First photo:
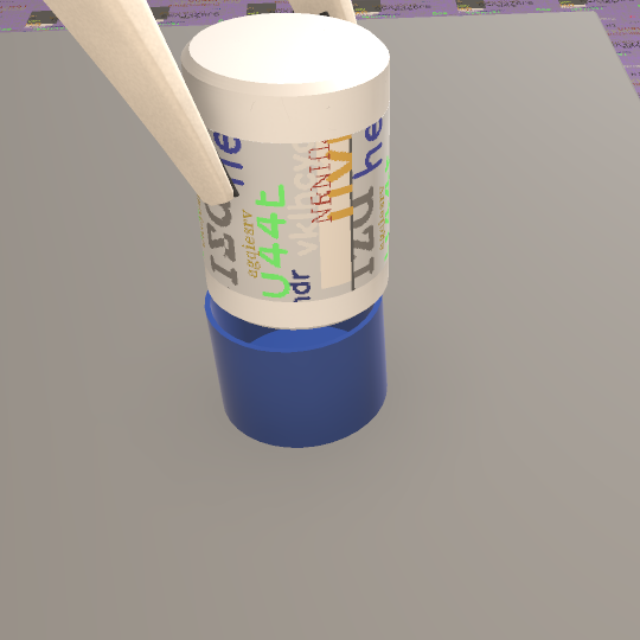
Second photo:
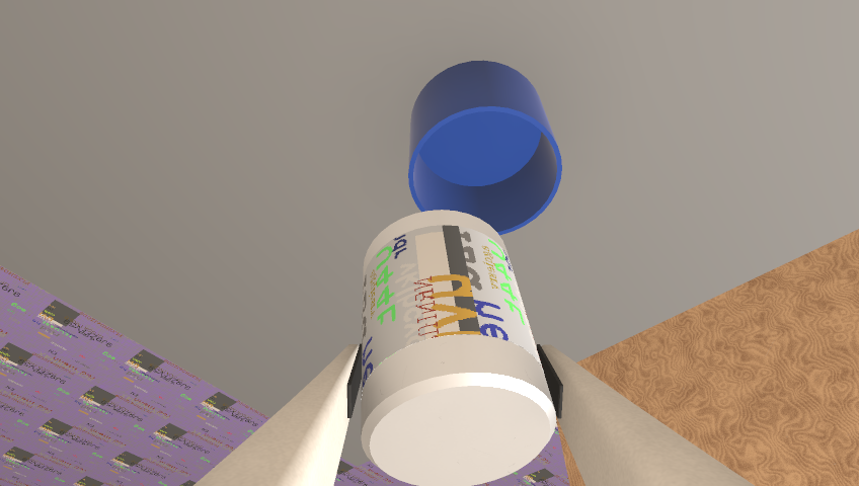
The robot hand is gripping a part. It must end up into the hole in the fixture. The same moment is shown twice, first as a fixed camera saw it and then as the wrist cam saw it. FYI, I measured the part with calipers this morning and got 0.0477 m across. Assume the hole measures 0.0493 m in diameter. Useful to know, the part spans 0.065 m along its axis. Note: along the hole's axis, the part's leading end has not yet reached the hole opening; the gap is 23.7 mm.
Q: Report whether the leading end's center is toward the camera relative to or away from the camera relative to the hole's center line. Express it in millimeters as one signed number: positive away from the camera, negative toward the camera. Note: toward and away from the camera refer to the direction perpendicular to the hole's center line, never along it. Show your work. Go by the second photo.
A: The second photo: leading end at [435, 265], hole at [484, 177]
The first photo: leading end at [298, 281], hole at [294, 294]
Let g be the gap along the axis, d the offset away from the second photo's camera, and s the offset to the right in the second photo
s ≈ -19.0 mm
In the second photo it looks 25.8 mm out along the axis: 0.54 g + 0.84 d + 0.08 s = 25.8
In the first photo it looks 3.3 mm out along the axis: 0.79 g - 0.38 d + 0.48 s = 3.3
Solving: g = 24.0 mm, d = 17.1 mm
Answer: 17.1
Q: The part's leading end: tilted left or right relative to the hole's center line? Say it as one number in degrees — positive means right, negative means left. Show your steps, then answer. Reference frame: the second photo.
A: Leading end at [435, 265]
50 mm back along its center line: [453, 390]
If it were straight, that would be at [438, 391]
The difference has a component of 14.7 px right
At about 3.81 px/mm, that's 14.7 / 3.81 = 3.9 mm
Its rear end leans asin(3.9 / 50) = 4° that way, so its leading end points left
Answer: -4
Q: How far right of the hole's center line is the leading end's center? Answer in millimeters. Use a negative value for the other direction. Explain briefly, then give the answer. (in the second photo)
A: Leading end at [435, 265], hole at [484, 177]
Gap along the axis ≈ 23.7 mm
Pushed straight in, it lands at [434, 222]
Its miss has a component of 53.9 px left
Scale that way ≈ 2.83 px/mm
Offset = 53.9 / 2.83 = 19.0 mm
Answer: -19.0
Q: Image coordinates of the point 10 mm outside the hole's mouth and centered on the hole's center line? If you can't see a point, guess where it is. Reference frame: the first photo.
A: [291, 267]
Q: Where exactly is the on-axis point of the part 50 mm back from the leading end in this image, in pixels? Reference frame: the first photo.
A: [289, 107]
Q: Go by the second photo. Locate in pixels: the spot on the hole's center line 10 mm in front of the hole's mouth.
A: [487, 193]
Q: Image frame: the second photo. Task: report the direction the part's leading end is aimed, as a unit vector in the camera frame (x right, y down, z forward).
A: [-0.08, -0.62, 0.78]
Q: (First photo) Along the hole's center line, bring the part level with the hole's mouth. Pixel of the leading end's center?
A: [306, 349]
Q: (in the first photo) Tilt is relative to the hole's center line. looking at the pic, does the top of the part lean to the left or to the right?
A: right
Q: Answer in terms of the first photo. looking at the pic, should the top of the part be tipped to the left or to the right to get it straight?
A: left
